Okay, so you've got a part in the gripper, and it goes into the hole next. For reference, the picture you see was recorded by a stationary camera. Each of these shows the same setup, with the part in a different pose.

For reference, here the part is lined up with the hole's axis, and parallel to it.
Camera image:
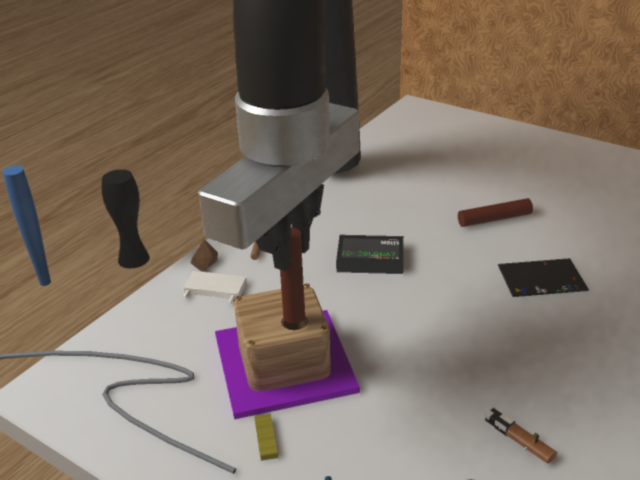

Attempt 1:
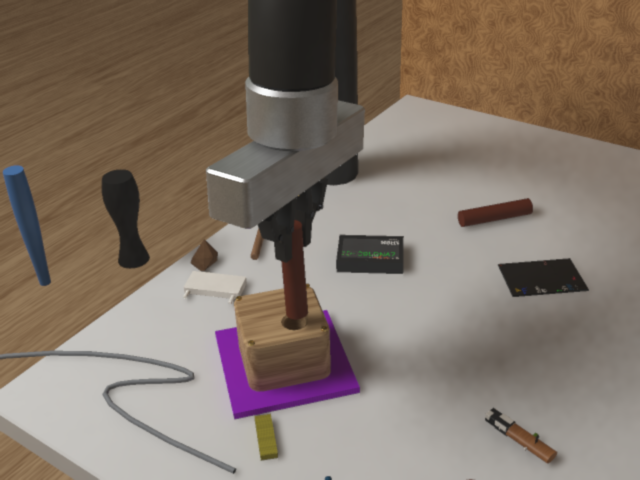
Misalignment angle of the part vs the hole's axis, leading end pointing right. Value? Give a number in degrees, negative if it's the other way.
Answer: 1

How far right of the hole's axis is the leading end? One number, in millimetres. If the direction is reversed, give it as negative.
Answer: 2.6

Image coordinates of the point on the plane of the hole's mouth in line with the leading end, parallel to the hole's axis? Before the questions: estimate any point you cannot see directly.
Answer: (297, 322)

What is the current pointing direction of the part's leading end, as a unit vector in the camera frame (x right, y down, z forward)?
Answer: [0.05, 0.86, 0.50]

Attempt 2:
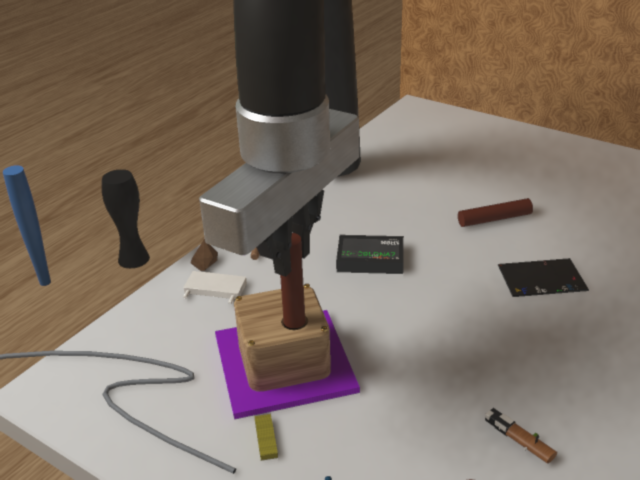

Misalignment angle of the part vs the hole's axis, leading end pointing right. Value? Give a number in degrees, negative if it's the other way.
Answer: 0

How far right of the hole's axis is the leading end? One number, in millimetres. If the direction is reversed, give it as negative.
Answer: -0.1

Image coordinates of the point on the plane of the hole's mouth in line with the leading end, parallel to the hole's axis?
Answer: (294, 321)

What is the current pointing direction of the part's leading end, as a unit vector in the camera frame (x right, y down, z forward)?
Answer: [0.03, 0.83, 0.56]

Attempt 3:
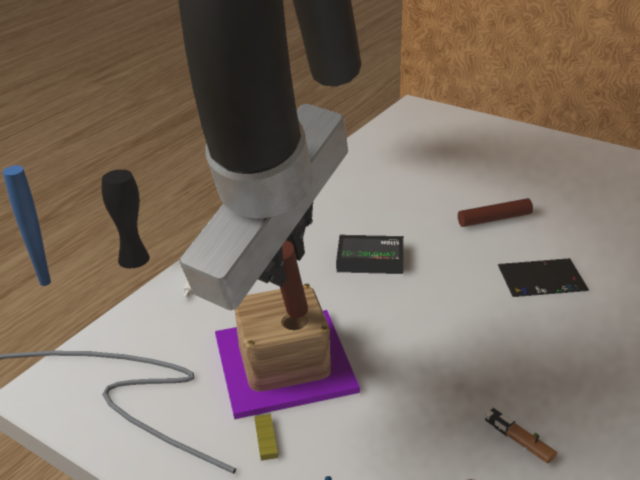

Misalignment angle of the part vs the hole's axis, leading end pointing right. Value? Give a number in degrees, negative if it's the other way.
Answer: 6

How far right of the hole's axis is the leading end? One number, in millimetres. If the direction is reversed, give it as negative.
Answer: 2.9

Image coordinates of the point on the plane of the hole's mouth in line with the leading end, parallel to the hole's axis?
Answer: (297, 316)

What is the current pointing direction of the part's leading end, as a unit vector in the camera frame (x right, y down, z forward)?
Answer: [0.12, 0.60, 0.79]

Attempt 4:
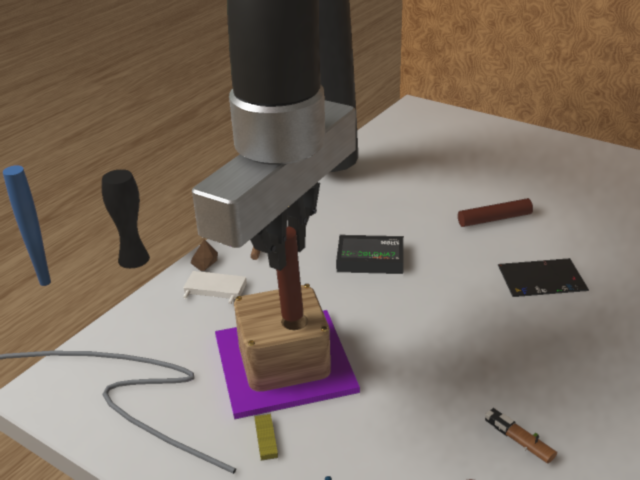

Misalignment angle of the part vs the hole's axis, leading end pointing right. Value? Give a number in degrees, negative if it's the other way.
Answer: 2

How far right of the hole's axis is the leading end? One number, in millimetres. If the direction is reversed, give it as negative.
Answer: -1.4

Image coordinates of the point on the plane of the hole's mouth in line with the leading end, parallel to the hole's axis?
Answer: (293, 322)

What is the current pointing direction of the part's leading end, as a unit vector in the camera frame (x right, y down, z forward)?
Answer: [0.06, 0.80, 0.59]
